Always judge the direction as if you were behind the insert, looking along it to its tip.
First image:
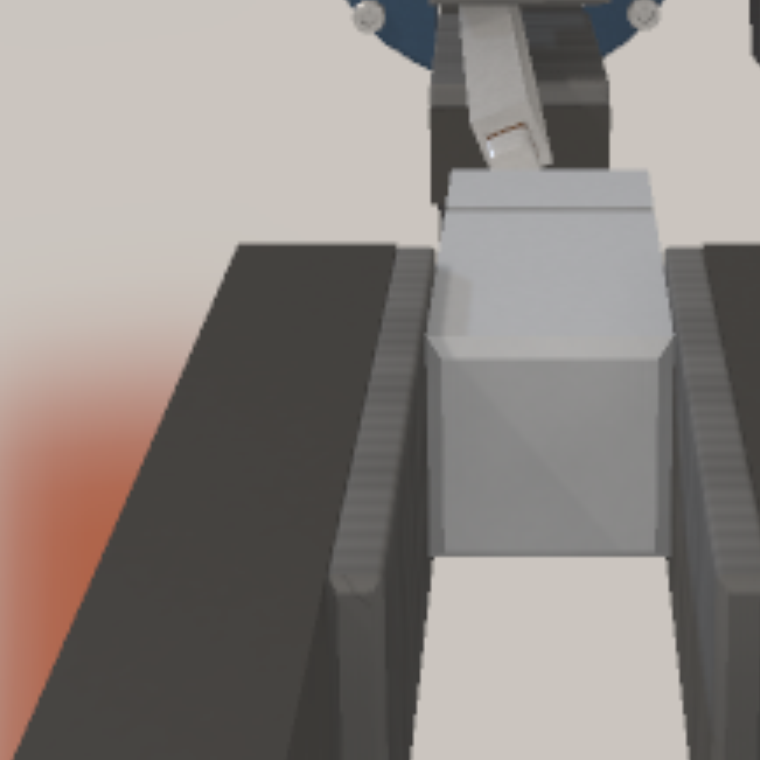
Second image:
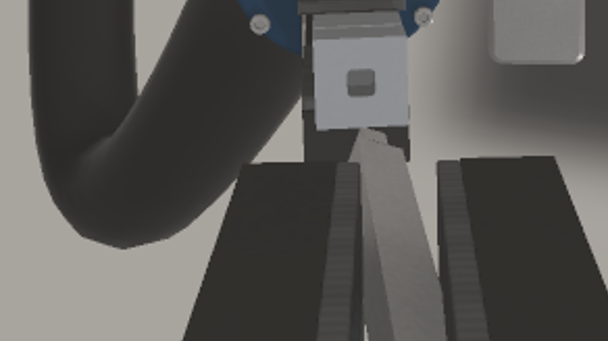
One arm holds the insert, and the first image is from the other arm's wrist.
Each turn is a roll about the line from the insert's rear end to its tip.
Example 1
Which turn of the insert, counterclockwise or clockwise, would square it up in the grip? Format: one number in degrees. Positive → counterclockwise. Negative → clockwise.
21

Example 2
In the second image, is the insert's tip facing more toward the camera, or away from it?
away
